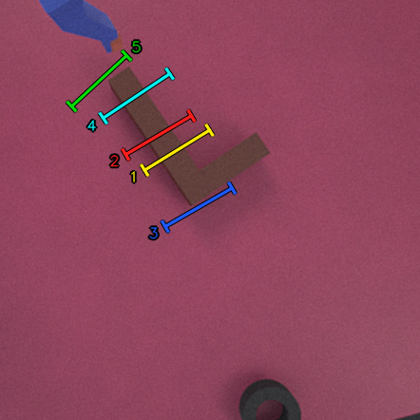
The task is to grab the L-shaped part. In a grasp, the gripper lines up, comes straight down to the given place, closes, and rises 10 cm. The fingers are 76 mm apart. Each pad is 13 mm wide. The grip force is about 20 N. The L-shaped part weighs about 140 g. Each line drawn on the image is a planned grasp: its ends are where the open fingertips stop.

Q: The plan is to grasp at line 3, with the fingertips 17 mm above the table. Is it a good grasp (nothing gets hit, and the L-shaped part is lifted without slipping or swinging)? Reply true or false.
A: false
